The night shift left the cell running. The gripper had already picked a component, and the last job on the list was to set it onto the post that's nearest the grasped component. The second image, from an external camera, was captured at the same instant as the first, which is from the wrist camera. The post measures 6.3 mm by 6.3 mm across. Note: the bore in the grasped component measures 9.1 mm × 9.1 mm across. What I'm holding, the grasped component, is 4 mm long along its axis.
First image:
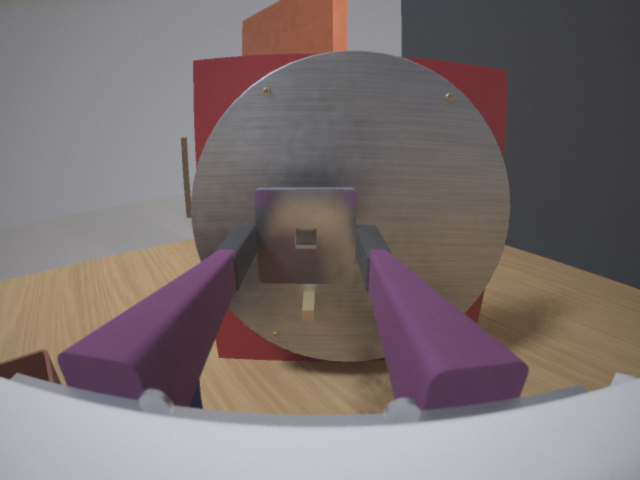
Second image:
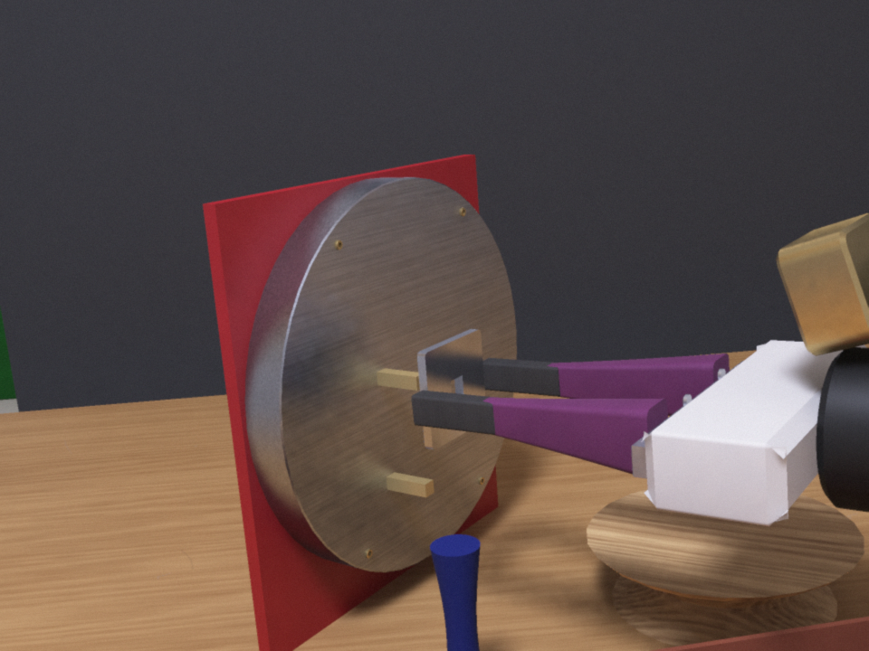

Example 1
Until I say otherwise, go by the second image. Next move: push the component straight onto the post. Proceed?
Yes. It's lined up and straight, so slide it straight on.
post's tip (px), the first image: [307, 224]
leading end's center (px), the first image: [306, 235]
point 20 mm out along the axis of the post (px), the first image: [305, 237]
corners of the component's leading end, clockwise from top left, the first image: [255, 187], [356, 187], [353, 279], [260, 279]
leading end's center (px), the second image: [449, 387]
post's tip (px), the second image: [420, 381]
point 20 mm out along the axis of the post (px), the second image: [458, 386]
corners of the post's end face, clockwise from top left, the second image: [416, 376], [424, 373], [425, 386], [417, 390]
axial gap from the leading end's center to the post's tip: 14.9 mm
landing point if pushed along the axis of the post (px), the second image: [421, 383]
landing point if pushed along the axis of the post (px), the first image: [307, 225]
